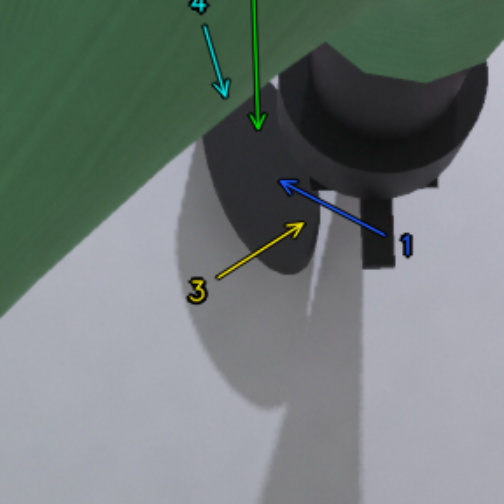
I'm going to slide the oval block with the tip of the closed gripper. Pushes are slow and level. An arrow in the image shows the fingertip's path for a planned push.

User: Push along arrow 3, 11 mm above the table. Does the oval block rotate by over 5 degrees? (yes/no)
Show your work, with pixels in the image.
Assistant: The push goes from (218, 277) to (302, 223).
In the image, it goes mostly right.
The center of mass is at (259, 166).
The push's line passes below the center of mass.
Pushing right, below the center of mass, turns it counterclockwise.
Answer: yes
